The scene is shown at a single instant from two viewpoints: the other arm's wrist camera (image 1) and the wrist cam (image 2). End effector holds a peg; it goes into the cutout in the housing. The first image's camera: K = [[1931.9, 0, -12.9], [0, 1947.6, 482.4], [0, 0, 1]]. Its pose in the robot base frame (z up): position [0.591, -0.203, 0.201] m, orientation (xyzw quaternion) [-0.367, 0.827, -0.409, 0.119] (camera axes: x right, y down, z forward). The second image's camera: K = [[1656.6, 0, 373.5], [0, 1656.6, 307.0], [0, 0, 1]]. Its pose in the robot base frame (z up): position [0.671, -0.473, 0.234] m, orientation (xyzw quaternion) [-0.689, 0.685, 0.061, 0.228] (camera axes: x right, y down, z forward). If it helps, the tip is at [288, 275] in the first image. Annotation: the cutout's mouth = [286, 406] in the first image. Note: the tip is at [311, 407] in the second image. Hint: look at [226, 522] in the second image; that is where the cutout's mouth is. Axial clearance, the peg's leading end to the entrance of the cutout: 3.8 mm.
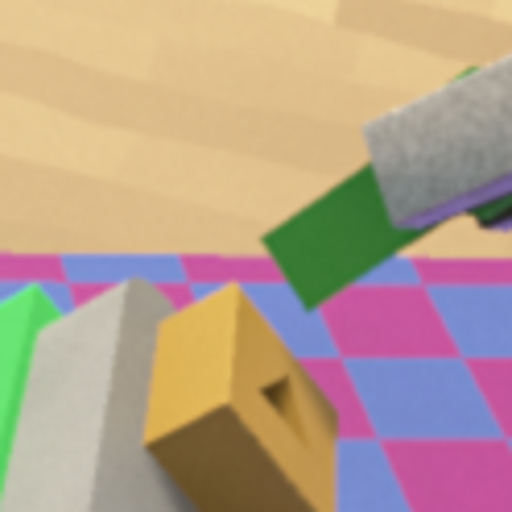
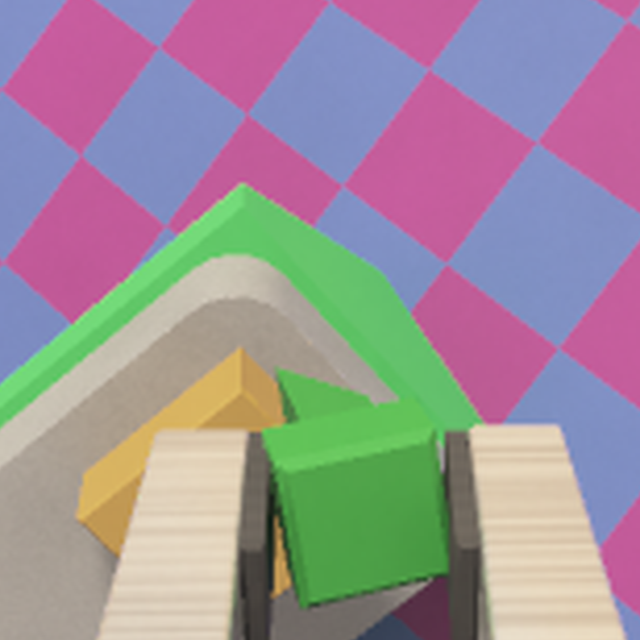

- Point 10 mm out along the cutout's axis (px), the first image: [355, 371]
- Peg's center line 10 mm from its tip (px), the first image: [352, 231]
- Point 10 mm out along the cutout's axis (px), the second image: [226, 565]
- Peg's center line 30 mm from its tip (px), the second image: [360, 504]
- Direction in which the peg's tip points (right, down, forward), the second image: [-0.19, -0.26, 0.95]
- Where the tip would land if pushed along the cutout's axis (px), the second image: [310, 393]
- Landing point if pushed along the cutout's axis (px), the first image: [263, 289]
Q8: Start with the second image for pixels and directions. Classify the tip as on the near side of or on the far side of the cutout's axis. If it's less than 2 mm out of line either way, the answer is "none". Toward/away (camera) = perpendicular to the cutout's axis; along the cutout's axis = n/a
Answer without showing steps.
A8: Near side
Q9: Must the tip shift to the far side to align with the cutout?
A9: Yes
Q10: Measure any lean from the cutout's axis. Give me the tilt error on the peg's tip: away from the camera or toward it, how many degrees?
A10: Away from the camera, 7°
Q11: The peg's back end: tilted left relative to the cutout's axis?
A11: No
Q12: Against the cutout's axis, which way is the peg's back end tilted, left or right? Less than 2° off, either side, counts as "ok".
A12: Right
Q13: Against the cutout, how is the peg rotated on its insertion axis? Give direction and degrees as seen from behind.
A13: Clockwise 32°
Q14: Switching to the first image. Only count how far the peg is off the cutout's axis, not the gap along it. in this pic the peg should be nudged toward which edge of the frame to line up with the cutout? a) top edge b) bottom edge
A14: b
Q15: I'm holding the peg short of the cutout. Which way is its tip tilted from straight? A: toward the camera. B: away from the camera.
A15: A
